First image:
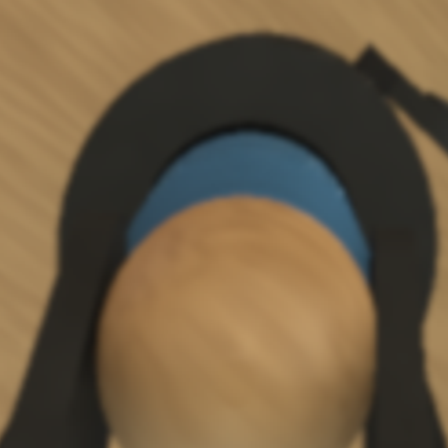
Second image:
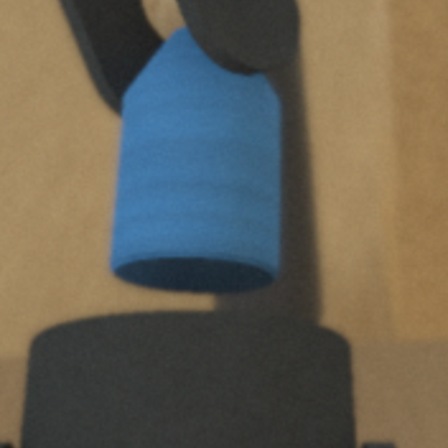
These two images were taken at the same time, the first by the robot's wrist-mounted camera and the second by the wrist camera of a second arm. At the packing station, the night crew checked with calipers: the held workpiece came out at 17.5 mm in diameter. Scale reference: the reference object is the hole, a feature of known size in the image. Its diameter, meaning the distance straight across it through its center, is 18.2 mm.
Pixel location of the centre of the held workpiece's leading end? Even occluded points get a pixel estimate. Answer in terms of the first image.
(246, 254)
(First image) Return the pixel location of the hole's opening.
(247, 240)
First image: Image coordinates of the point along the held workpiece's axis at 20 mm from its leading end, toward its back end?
(242, 303)
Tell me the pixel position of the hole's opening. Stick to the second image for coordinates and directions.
(191, 345)
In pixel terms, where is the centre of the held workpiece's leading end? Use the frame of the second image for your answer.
(193, 277)
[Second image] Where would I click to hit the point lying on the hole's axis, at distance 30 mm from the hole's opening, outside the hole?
(196, 71)
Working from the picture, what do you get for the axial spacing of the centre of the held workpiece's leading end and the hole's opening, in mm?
6.6
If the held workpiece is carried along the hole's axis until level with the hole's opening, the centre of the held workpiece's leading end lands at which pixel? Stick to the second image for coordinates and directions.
(192, 344)
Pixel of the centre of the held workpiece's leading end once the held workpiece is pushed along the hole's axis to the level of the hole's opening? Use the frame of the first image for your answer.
(250, 241)
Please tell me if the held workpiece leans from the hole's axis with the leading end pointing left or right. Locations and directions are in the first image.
left
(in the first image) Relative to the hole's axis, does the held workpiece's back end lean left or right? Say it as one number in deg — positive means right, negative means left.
+2
